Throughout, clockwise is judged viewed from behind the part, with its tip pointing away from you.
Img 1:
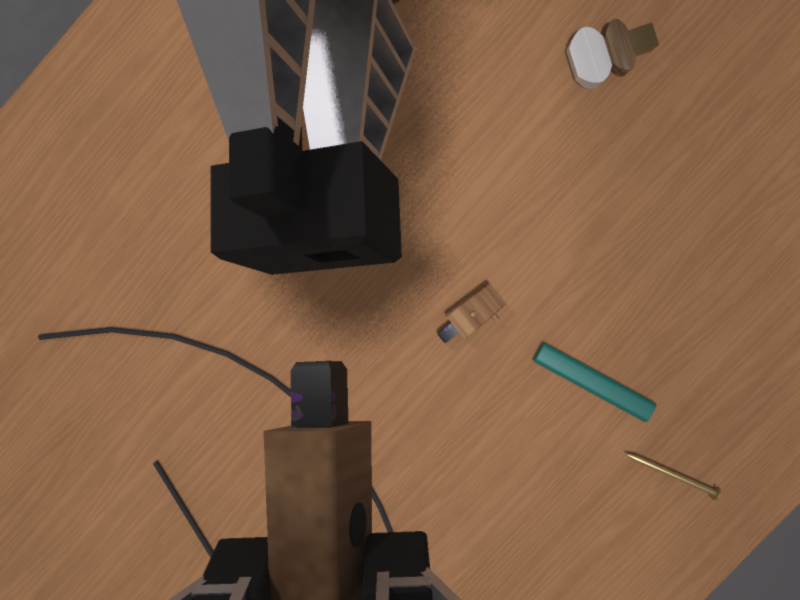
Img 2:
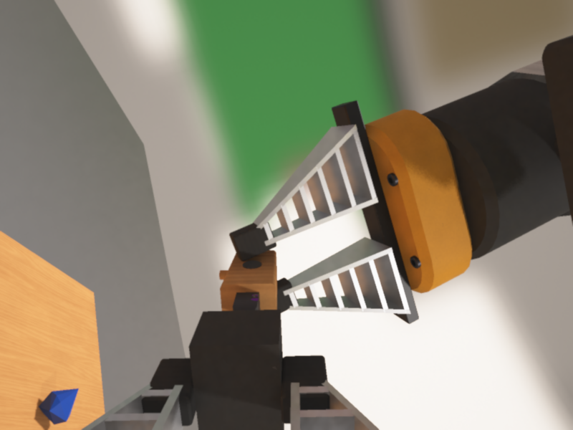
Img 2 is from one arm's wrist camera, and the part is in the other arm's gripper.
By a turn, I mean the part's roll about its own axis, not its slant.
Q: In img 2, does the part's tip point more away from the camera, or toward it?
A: Toward
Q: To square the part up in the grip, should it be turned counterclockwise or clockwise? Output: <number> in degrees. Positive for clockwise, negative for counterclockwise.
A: 17
